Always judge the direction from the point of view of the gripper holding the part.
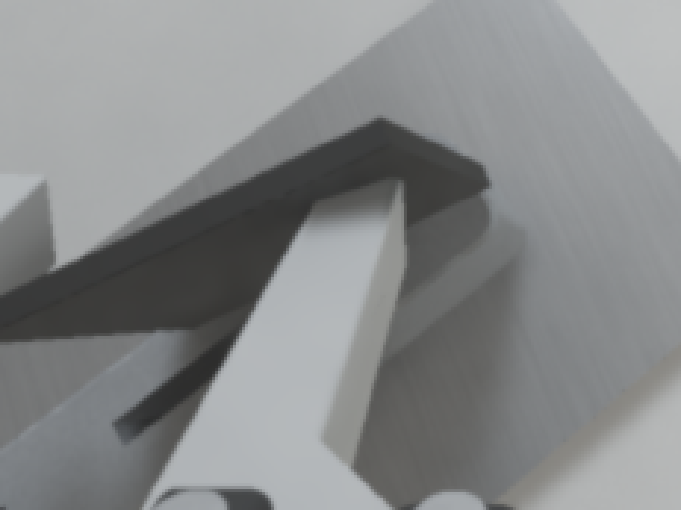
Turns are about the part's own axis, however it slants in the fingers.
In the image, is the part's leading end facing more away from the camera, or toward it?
away

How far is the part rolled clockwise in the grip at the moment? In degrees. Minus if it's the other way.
-25
